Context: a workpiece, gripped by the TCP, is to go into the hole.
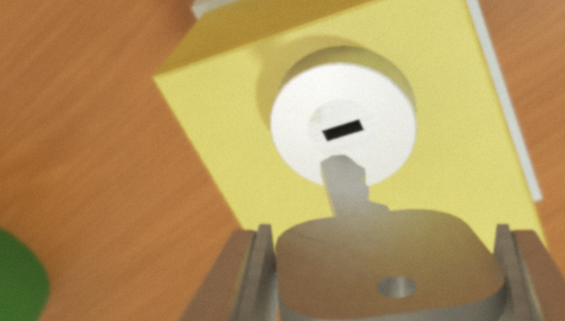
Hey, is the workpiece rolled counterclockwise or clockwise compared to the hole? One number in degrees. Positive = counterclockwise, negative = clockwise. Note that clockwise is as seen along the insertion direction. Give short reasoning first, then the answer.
Across its tip, its midline runs from (332, 161) to (345, 160)
Matched to the hole, that would run from (333, 163) to (344, 158)
So it's rolled about 20° clockwise
So: -20

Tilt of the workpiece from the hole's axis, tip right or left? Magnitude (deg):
10 degrees left

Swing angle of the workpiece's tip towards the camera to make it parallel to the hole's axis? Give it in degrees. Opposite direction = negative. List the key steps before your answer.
Tip at (338, 160)
30 mm back along its center line: (369, 234)
If it were straight, that would be at (317, 295)
The difference has a component of 56.3 px towards the camera
At about 5.92 px/mm, that's 56.3 / 5.92 = 9.5 mm
Its rear end leans asin(9.5 / 30) = 18° that way, so its tip points away from the camera
So: 18

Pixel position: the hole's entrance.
(342, 130)

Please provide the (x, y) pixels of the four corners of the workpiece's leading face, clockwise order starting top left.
(332, 155), (344, 154), (345, 166), (333, 167)

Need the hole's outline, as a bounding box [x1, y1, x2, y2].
[320, 118, 364, 142]

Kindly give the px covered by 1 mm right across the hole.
5.4

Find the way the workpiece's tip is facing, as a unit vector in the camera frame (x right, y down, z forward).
[-0.18, -0.16, 0.97]

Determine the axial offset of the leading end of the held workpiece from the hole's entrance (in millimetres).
9.4

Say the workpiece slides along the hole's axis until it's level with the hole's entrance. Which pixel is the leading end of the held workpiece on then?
(343, 131)
